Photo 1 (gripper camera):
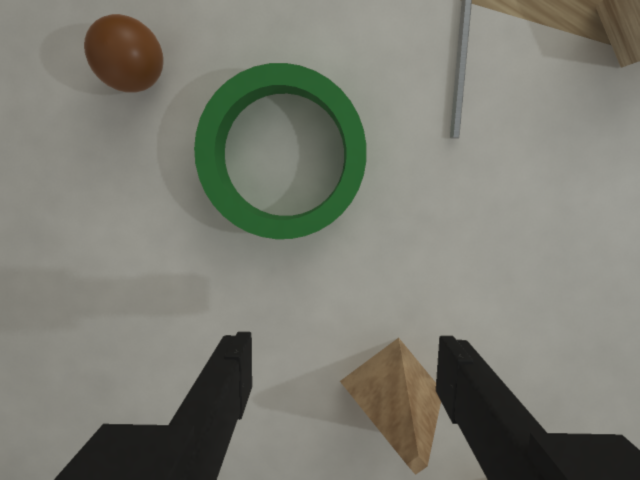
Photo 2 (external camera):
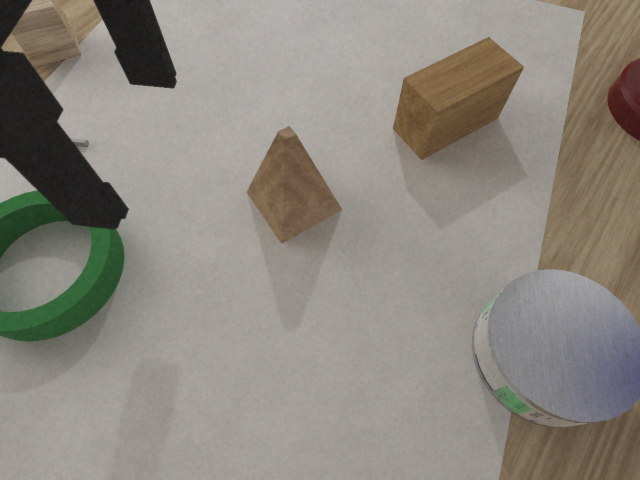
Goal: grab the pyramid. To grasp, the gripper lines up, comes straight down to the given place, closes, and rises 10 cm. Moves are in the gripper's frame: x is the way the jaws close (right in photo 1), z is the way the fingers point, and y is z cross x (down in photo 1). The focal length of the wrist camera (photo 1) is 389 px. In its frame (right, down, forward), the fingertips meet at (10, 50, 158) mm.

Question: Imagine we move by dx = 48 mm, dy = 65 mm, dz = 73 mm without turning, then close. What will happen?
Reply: It's held firmly, and lifts cleanly.

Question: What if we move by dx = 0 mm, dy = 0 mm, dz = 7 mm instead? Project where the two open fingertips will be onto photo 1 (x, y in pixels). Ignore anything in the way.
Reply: (255, 353) and (432, 356)

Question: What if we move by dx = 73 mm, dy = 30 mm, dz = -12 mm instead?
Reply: (435, 451) and (629, 455)

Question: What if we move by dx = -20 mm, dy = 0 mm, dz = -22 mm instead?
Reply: (183, 387) and (396, 392)

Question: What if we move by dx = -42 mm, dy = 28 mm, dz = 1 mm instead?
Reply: (152, 419) and (330, 423)
